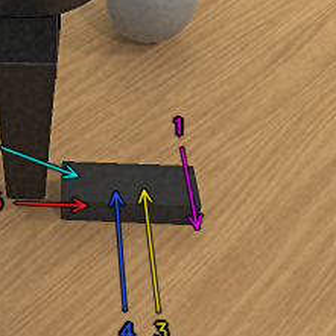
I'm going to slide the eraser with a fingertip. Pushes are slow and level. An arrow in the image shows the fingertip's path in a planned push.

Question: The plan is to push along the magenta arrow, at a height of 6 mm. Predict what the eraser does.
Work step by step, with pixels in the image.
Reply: The push goes from (181, 148) to (197, 227).
In the image, it goes mostly down.
The center of mass is at (127, 192).
The push's line passes right of the center of mass.
Pushing down, right of the center of mass, turns it clockwise.
Answer: It slides, and turns clockwise by about 50° (seen from above).
